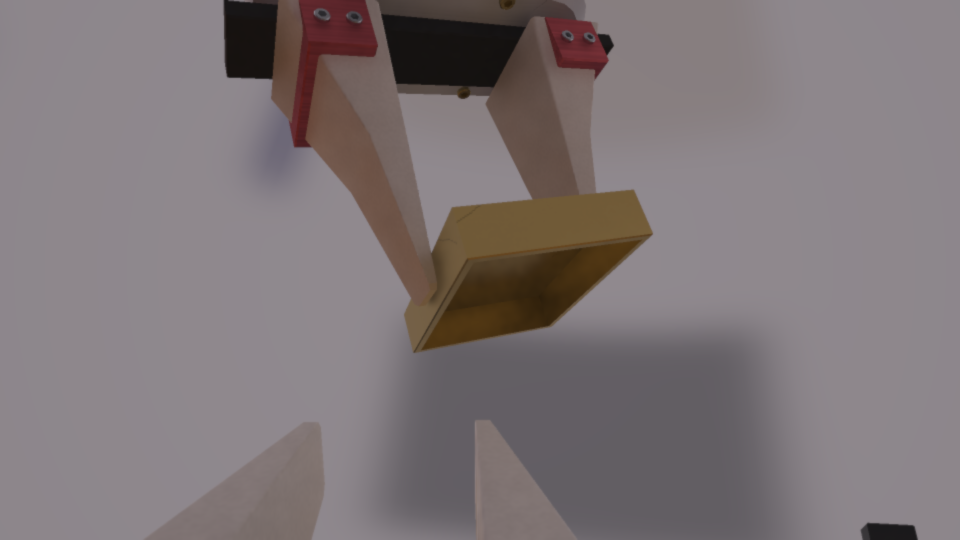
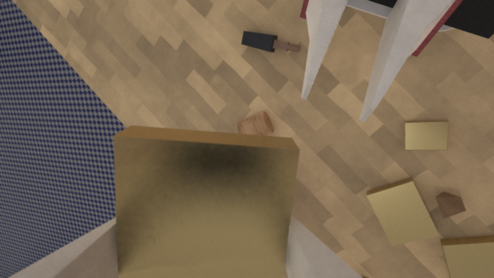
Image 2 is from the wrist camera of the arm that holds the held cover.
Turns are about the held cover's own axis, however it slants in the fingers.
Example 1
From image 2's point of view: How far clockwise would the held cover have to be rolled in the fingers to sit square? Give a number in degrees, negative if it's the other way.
-4
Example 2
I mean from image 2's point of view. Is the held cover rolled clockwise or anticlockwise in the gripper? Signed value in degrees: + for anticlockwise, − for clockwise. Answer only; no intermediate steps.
-4
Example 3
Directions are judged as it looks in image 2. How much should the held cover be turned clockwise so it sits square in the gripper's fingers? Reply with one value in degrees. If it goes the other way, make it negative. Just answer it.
-4
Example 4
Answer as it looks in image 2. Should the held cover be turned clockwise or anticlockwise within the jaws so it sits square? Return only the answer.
Anticlockwise
